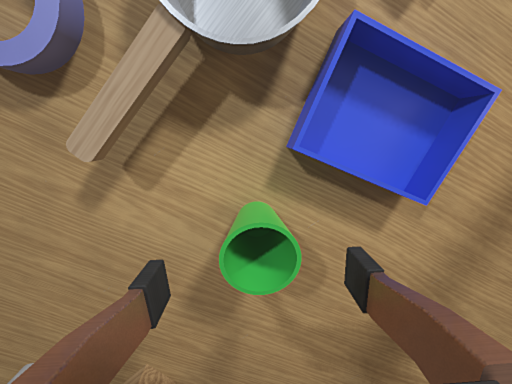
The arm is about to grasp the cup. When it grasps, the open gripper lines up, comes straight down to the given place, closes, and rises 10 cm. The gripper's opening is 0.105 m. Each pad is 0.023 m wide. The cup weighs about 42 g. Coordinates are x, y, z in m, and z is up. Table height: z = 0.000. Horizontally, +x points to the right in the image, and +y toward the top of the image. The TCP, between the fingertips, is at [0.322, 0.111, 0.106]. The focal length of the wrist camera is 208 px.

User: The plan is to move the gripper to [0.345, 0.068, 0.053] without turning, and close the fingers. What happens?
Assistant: A finger catches its edge, and pushes it aside.

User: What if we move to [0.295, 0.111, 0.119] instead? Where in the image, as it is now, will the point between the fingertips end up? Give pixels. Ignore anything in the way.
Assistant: [206, 288]

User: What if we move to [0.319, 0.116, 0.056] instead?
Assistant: [251, 227]

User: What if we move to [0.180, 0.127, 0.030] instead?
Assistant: [96, 205]

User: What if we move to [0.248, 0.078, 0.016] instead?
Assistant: [183, 245]
